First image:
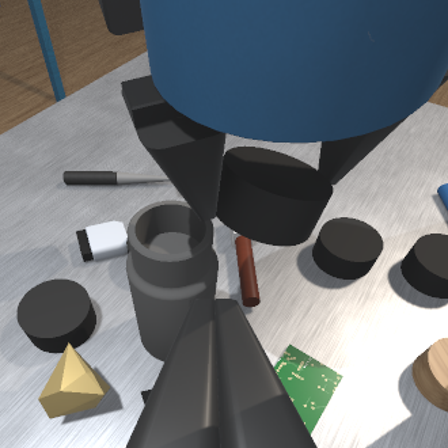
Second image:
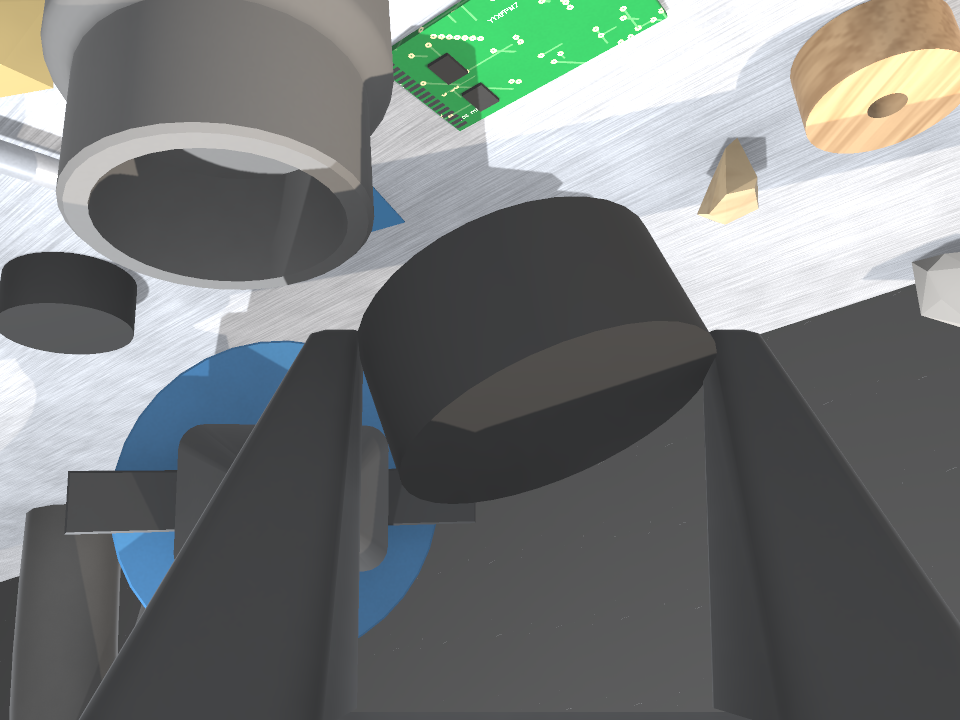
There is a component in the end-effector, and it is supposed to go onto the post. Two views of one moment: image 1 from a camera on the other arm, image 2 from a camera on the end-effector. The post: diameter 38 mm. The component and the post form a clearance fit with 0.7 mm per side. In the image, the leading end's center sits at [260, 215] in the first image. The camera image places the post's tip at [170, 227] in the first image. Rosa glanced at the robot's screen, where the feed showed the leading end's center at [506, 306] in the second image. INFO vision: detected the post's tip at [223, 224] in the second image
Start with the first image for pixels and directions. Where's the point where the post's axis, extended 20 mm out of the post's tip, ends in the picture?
[168, 189]
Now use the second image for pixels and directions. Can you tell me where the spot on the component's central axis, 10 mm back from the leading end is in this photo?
[534, 365]
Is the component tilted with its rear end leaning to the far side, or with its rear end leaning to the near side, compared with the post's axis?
near side
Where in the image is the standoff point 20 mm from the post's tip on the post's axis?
[219, 370]
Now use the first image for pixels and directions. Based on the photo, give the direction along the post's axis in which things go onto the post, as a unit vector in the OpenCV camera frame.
[-0.01, 0.55, 0.83]
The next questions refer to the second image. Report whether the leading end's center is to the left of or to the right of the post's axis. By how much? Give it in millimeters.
36.7 mm right
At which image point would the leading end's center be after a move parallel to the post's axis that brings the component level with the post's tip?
[500, 251]
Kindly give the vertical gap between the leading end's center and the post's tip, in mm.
8.8
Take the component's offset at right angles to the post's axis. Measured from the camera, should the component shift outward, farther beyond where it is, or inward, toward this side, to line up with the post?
Inward
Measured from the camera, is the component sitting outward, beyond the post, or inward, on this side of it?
Outward
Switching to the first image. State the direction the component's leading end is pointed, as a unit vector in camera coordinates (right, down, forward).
[-0.22, 0.70, 0.68]
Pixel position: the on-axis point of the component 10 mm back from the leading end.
[269, 193]
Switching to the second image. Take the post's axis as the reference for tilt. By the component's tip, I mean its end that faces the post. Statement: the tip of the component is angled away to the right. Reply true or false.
false
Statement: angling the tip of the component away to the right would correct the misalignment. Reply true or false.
true
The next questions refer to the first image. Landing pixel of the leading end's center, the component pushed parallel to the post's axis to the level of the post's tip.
[257, 231]
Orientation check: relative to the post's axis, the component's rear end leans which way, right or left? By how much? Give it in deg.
11 deg right
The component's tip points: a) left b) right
a
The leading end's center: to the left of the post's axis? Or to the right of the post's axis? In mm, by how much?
37.8 mm right
